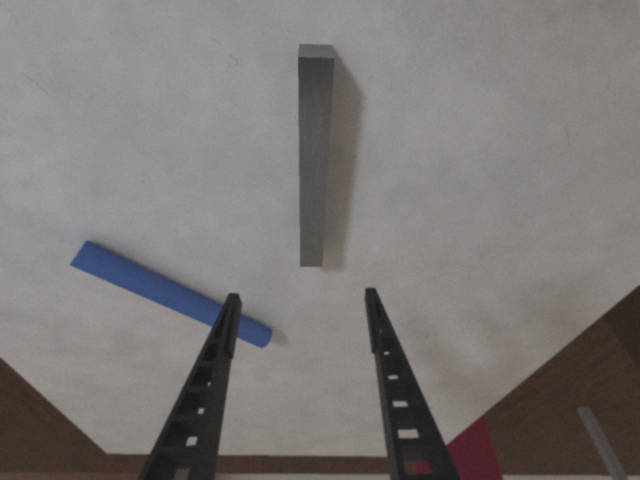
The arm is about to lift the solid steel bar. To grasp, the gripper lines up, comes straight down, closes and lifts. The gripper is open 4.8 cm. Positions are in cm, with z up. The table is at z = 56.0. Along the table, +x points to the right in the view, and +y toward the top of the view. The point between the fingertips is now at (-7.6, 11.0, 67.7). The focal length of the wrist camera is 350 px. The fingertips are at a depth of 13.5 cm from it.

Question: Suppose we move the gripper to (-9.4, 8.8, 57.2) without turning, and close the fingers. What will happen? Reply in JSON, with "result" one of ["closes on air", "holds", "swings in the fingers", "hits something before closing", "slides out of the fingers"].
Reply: {"result": "hits something before closing"}

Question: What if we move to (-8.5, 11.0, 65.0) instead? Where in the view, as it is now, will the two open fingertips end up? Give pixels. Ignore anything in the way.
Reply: (229, 248) and (338, 243)

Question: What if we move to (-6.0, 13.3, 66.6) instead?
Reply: (280, 236) and (412, 230)
